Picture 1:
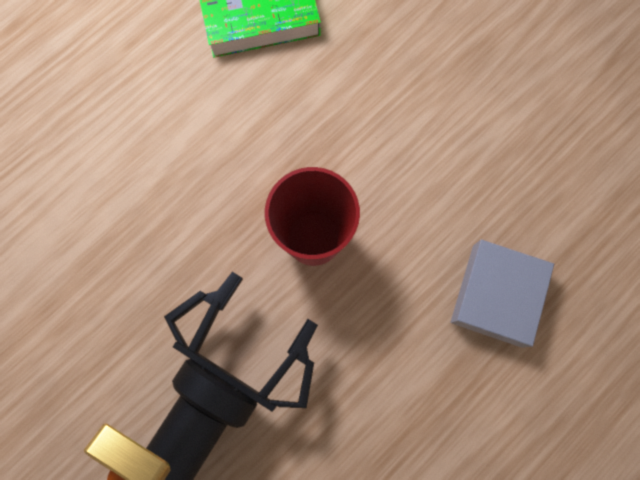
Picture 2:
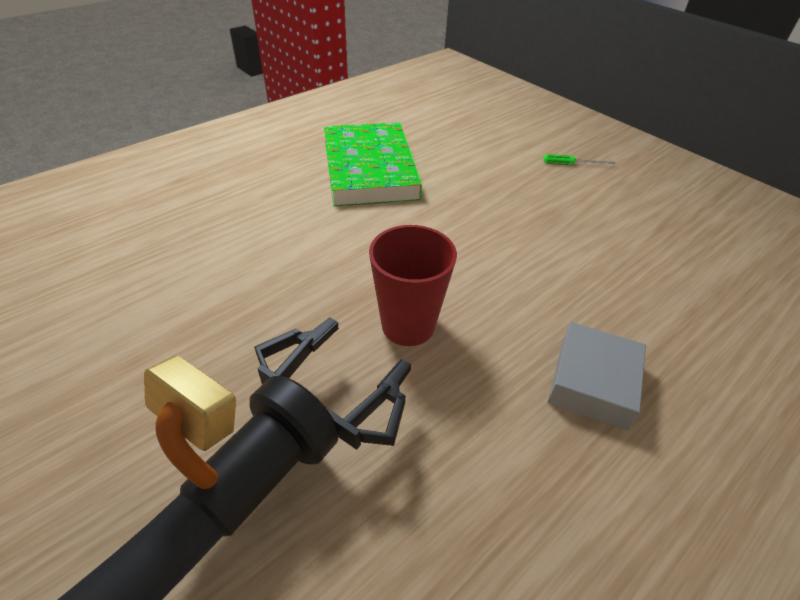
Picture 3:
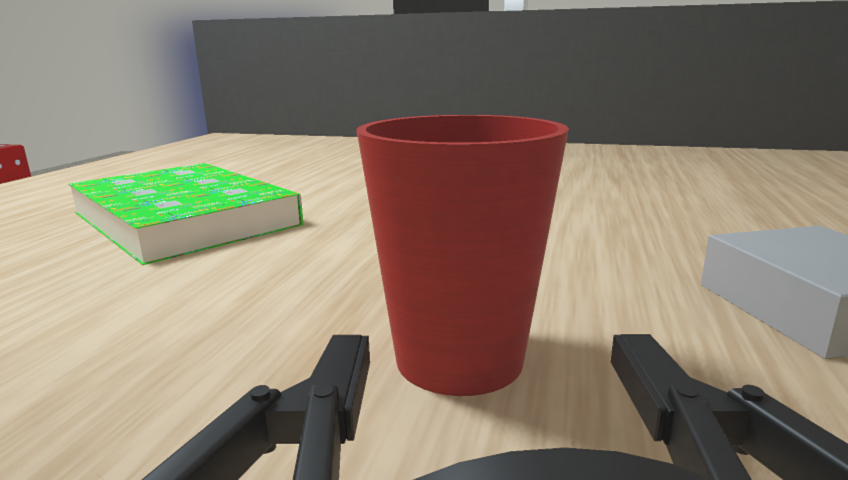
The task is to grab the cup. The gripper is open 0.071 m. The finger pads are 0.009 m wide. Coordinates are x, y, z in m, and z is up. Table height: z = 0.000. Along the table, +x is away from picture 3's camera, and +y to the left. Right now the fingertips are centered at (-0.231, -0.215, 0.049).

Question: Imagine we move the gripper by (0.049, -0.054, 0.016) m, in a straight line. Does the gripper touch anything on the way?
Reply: Yes

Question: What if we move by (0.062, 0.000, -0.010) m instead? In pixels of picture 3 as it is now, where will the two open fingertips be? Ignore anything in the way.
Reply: (384, 292) and (560, 291)

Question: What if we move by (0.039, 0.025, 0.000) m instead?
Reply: (310, 295) and (507, 294)

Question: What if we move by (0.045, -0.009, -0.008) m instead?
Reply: (405, 306) and (594, 306)

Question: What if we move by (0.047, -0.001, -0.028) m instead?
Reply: (386, 349) and (567, 349)
